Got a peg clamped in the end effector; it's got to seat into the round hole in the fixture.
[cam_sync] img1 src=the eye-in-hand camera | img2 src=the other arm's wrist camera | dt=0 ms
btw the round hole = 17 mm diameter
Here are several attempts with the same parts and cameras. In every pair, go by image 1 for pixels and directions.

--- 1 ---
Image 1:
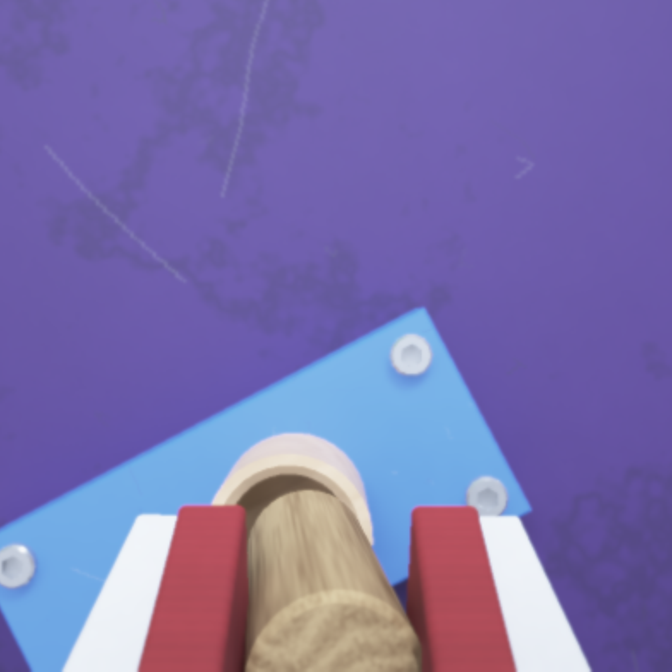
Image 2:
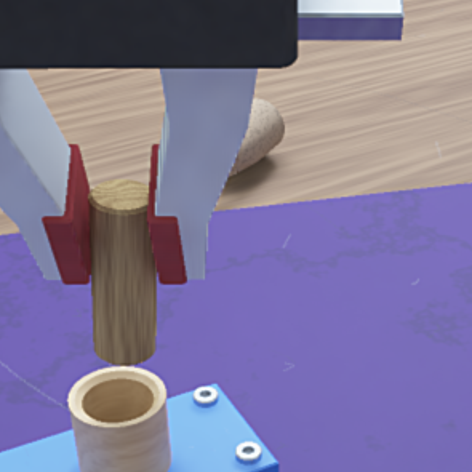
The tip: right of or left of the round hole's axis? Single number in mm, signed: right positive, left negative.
2.8
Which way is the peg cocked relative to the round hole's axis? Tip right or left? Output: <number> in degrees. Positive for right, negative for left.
-5
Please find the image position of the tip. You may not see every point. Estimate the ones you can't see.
(306, 548)
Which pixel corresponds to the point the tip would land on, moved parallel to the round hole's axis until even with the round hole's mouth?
(308, 524)

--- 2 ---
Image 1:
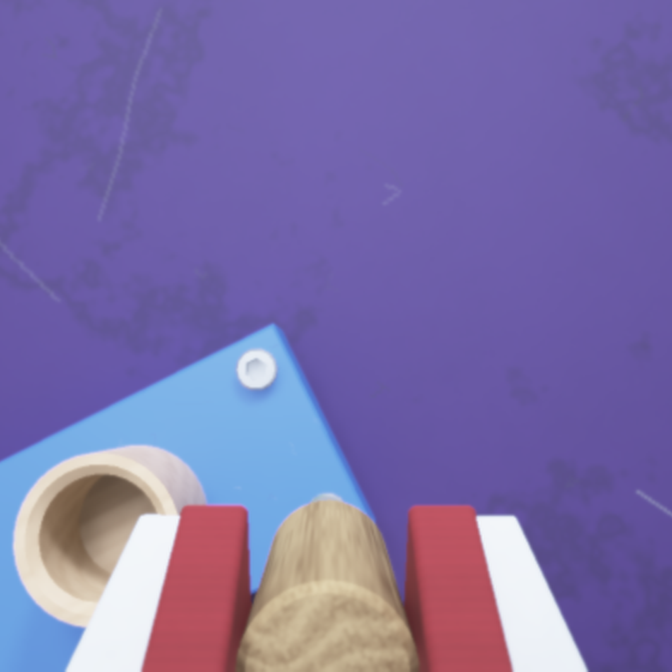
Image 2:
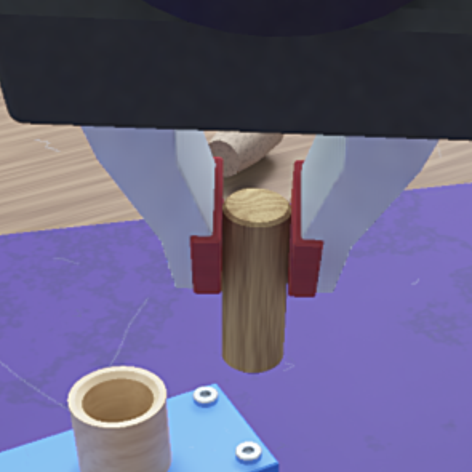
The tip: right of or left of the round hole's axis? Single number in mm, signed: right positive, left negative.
31.9
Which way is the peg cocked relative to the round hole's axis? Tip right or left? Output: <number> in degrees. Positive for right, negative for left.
-3
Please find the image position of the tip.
(328, 559)
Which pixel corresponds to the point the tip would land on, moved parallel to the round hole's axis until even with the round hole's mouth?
(332, 543)

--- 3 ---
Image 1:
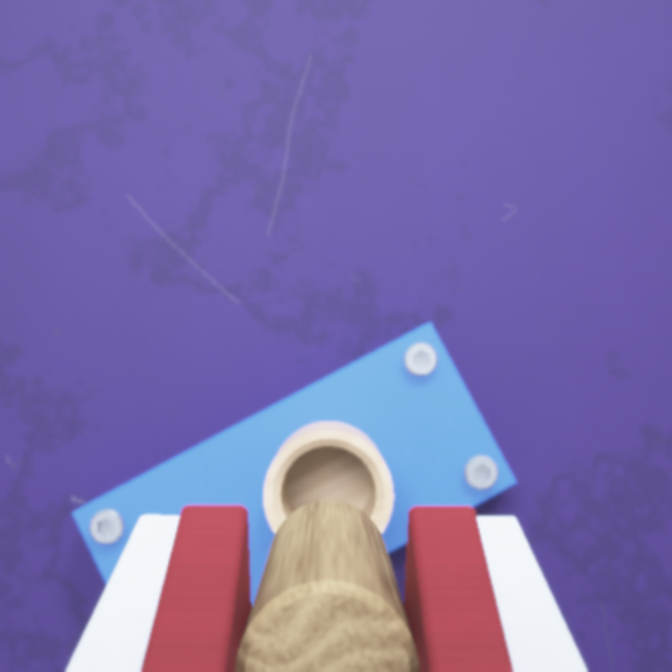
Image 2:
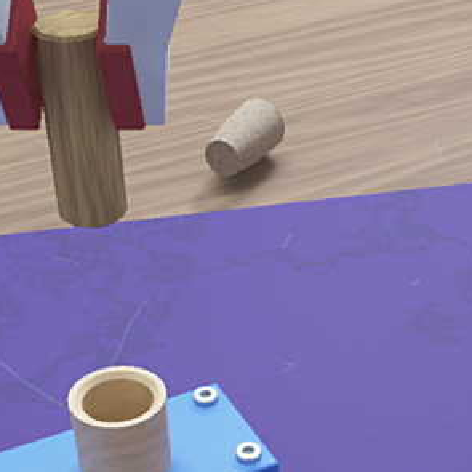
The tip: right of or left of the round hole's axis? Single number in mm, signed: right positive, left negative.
0.0
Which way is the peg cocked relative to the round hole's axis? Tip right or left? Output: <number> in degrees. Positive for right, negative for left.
0
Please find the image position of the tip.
(328, 559)
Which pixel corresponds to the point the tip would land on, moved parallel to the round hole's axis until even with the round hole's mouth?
(328, 495)

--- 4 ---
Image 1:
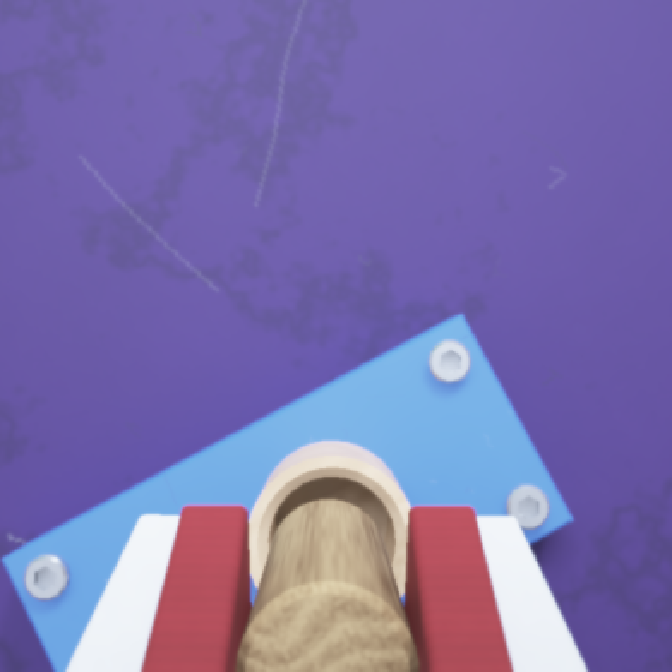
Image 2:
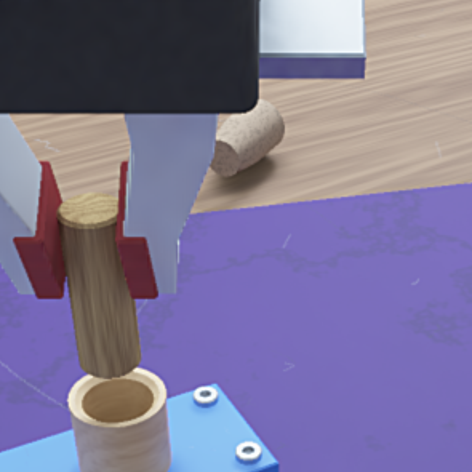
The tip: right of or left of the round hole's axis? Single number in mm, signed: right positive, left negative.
-0.5
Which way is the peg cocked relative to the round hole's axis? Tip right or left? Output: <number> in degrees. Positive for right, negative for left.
0
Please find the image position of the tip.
(328, 558)
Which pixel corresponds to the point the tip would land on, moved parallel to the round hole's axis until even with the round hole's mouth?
(328, 541)

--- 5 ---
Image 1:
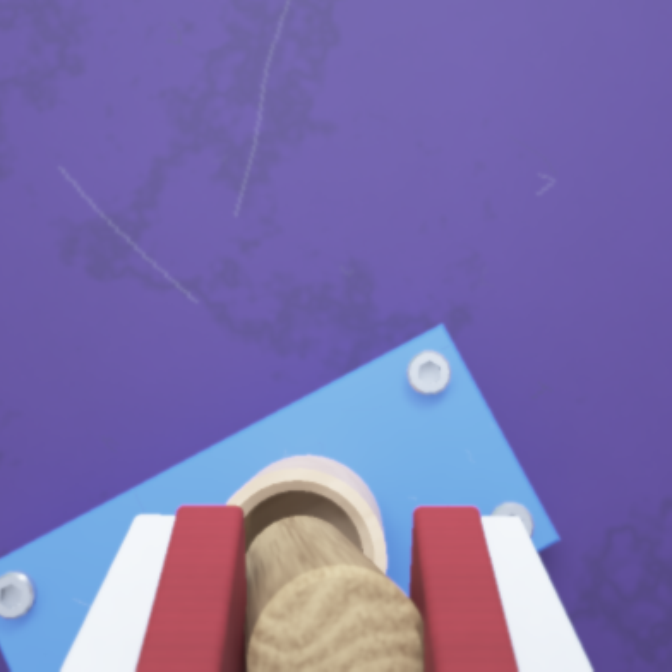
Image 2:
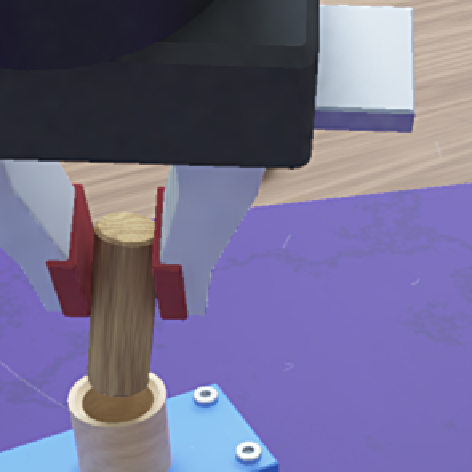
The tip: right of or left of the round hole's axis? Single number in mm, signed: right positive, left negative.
0.8
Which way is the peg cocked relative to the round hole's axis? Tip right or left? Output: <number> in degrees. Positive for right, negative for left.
-8
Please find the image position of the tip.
(300, 576)
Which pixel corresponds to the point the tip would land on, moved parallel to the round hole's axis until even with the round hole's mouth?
(303, 567)
